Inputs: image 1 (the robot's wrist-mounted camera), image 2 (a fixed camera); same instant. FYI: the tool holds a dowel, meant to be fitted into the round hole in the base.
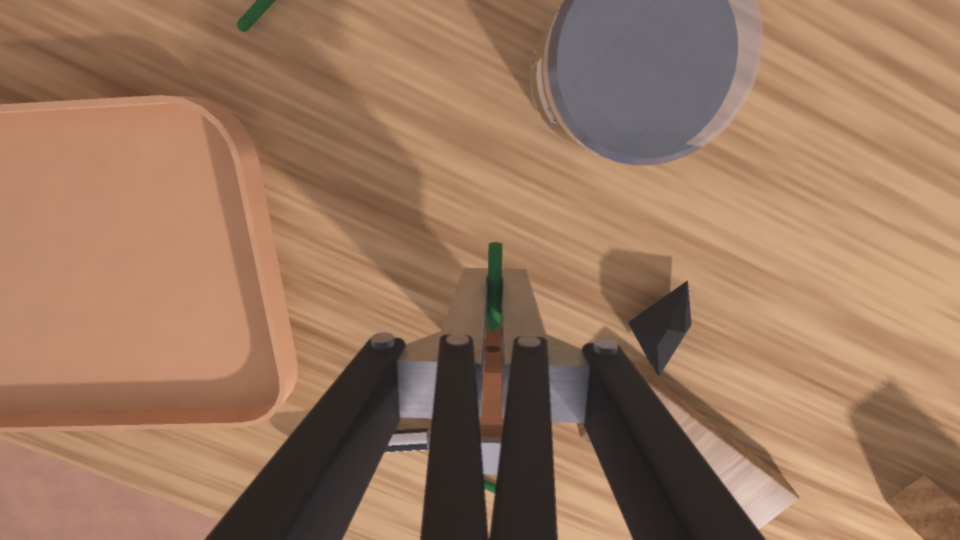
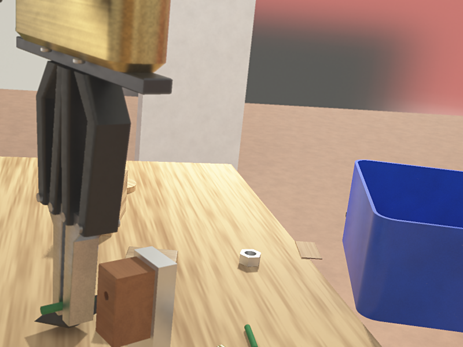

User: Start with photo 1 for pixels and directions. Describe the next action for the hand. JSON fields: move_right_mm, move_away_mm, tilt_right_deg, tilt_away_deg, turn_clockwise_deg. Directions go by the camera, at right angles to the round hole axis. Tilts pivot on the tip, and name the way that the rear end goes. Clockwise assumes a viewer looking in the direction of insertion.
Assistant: {"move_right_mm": -0.1, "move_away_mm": 0.1, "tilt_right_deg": 0, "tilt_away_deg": 0, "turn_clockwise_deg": 0}
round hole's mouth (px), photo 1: [492, 348]
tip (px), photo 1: [493, 330]
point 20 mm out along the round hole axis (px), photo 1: [494, 288]
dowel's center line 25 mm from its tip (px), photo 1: [495, 253]
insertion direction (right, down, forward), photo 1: [-0.02, 0.95, 0.32]
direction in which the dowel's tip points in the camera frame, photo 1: [-0.01, 0.95, 0.32]
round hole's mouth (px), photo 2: [106, 295]
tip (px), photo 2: [95, 298]
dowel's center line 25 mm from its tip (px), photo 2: [47, 309]
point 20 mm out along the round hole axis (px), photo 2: [69, 304]
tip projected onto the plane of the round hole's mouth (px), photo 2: [106, 295]
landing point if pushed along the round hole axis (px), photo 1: [493, 348]
